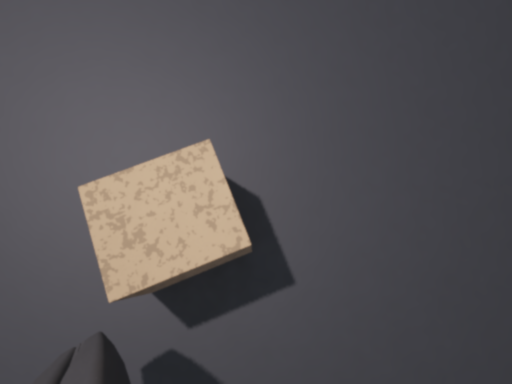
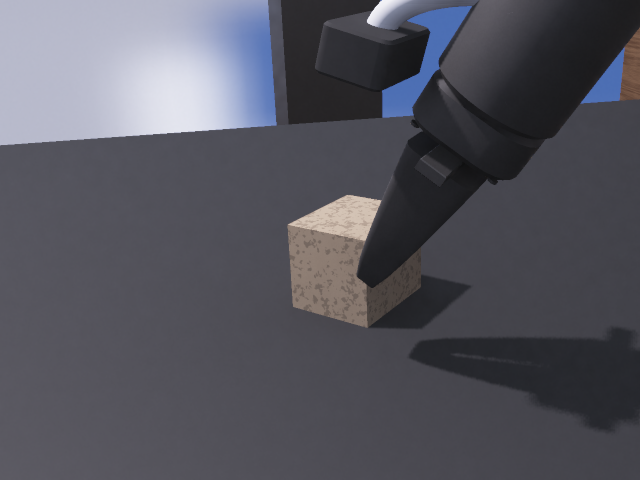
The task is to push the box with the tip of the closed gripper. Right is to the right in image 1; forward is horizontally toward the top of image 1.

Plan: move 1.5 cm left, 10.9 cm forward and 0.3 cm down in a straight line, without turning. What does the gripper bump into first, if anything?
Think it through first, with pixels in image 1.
Path of the gripper's tip: [88, 349] to [91, 132]
Height above the table: 4.5 cm to 4.2 cm
After 1.8 cm, a finger hits the box at [109, 302].
Answer: The box
